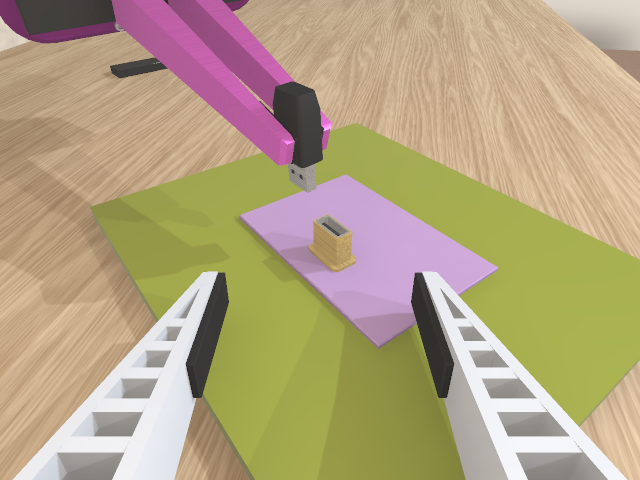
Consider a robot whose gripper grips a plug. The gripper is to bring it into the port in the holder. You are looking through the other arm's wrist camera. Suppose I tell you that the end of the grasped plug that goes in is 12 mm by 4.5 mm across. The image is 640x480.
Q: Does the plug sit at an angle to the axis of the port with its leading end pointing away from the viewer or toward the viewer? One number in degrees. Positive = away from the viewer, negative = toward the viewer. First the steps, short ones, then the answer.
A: If it were straight, the plug would be seen about 60° from end-on
It's seen about 58° from end-on
Its top leans 60 - 58 = 2° toward the viewer, so its leading end points away from the viewer
Answer: 2
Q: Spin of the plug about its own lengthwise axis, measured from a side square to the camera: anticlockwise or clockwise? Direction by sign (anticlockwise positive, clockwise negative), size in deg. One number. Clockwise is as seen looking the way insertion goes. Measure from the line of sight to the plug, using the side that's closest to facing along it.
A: 34
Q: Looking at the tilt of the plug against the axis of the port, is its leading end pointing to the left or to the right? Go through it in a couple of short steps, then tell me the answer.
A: Leading end at (302, 184)
30 mm back along its center line: (296, 110)
If it were straight, that would be at (300, 109)
The difference has a component of 4.2 px to the left
At about 2.9 px/mm, that's 4.2 / 2.9 = 1.4 mm
Its top leans asin(1.4 / 30) = 3° that way, so its leading end points to the right
Answer: right
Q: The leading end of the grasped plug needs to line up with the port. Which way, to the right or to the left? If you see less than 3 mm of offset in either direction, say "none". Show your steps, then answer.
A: Leading end at (302, 184), port at (332, 226)
Gap along the axis ≈ 10.7 mm
Pushed straight in, it lands at (303, 207)
Its miss has a component of 28.8 px to the left
Scale that way ≈ 2.55 px/mm
Offset = 28.8 / 2.55 = 11.3 mm
Answer: right
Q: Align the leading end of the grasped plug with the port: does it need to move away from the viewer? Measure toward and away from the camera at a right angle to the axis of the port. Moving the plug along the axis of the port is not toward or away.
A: no
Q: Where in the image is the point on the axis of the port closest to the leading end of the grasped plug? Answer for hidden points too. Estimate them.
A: (333, 202)
